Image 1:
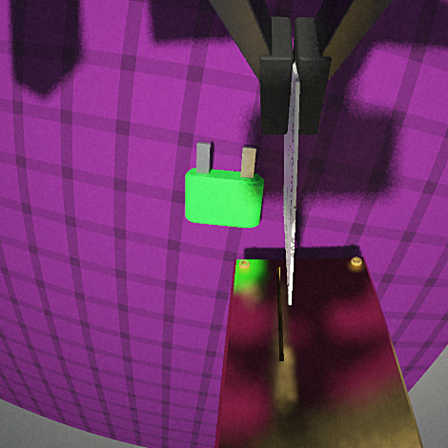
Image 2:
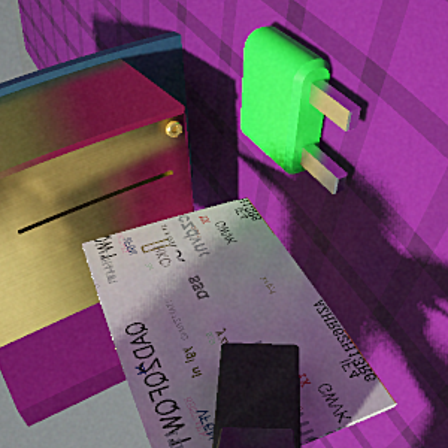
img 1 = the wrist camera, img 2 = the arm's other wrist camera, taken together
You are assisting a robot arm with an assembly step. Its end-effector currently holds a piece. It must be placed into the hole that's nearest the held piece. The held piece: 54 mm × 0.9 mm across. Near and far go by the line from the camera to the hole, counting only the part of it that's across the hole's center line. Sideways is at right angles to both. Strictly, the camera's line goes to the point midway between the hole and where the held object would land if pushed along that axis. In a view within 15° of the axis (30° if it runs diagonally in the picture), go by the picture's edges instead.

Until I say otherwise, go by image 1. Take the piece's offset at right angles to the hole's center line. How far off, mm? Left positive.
-2.4 mm
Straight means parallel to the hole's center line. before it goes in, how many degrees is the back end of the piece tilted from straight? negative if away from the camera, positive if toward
+10°
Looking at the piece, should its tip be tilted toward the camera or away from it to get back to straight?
toward
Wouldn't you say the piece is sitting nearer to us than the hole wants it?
No
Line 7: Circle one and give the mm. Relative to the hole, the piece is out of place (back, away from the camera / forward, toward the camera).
Back, away from the camera, 15.5 mm
